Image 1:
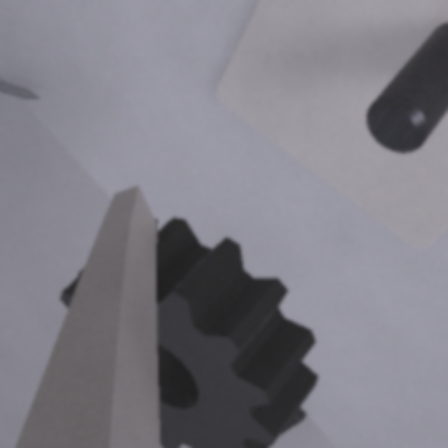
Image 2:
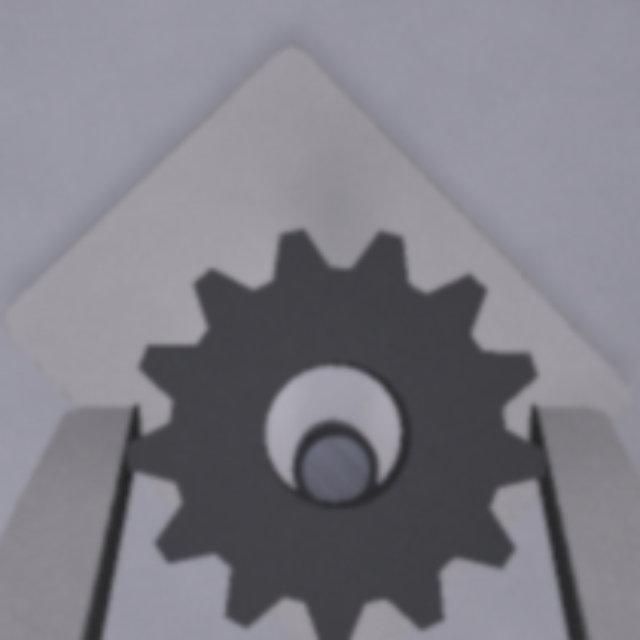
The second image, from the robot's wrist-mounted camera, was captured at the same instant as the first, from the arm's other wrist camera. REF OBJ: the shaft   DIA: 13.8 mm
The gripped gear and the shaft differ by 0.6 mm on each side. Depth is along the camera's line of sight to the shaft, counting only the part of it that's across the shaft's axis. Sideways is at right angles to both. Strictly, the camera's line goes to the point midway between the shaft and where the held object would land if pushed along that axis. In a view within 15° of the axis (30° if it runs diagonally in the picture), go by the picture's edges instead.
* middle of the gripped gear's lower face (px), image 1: (209, 319)
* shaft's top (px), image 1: (392, 129)
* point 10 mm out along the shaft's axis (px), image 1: (372, 154)
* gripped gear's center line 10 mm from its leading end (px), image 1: (176, 356)
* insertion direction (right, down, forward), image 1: [0.54, -0.59, 0.60]
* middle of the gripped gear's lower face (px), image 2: (333, 433)
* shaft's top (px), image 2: (335, 470)
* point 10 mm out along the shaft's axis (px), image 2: (336, 474)
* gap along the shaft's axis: 61.7 mm
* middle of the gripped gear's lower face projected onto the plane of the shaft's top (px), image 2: (327, 419)
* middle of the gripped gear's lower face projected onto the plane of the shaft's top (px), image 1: (361, 136)
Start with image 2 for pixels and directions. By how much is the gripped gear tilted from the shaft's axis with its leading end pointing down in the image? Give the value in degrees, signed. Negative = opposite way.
1
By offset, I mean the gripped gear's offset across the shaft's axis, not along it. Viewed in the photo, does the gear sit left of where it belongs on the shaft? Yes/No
Yes
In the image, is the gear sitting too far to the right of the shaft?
No
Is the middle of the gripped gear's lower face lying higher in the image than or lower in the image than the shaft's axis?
higher
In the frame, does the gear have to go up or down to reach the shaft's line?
It has to go down in the frame.
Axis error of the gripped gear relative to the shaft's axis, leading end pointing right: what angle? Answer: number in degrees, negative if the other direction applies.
-1
